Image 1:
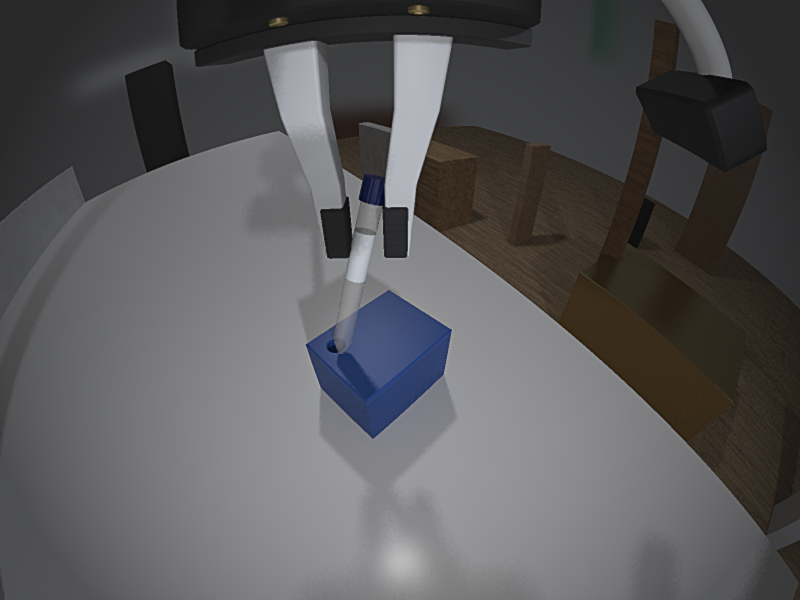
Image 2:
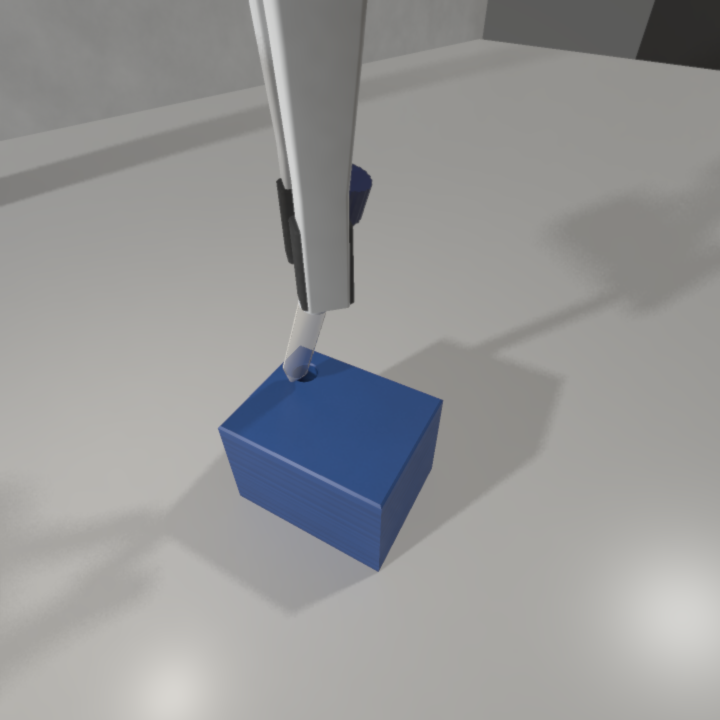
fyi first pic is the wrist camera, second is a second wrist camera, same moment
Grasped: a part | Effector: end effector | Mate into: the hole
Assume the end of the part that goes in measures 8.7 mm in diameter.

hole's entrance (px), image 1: (336, 345)
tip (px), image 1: (340, 352)
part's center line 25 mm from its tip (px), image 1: (348, 310)
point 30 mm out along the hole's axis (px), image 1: (326, 300)
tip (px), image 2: (292, 379)
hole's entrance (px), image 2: (305, 372)
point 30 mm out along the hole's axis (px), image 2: (297, 306)
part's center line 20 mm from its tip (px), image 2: (301, 347)
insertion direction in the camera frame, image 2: [0.00, 0.75, 0.67]
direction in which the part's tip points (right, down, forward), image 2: [-0.27, 0.58, 0.77]
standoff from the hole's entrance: 1 mm
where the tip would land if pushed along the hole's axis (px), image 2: (292, 380)
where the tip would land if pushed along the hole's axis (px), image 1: (340, 353)
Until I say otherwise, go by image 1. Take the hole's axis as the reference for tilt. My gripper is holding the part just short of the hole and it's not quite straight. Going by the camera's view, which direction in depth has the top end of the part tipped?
Away from the camera
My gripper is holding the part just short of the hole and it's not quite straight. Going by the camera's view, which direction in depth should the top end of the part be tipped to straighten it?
Toward the camera
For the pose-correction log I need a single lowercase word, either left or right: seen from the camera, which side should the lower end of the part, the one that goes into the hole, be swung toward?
right
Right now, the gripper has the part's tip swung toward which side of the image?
Left
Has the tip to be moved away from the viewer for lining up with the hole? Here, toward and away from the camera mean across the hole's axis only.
yes
